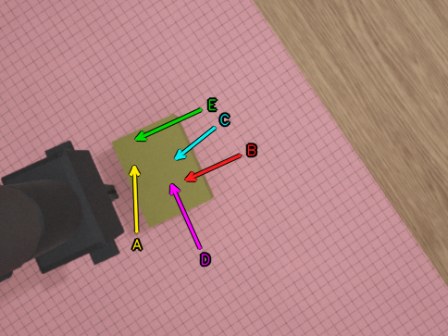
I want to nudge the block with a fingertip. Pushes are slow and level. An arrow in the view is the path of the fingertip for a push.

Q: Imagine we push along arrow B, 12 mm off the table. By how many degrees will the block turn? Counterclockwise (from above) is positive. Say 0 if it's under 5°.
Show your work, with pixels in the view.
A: The push goes from (239, 155) to (186, 179).
In the view, it goes mostly left.
The center of mass is at (164, 169).
The push's line passes below the center of mass.
Pushing left, below the center of mass, turns it clockwise.
Answer: -12
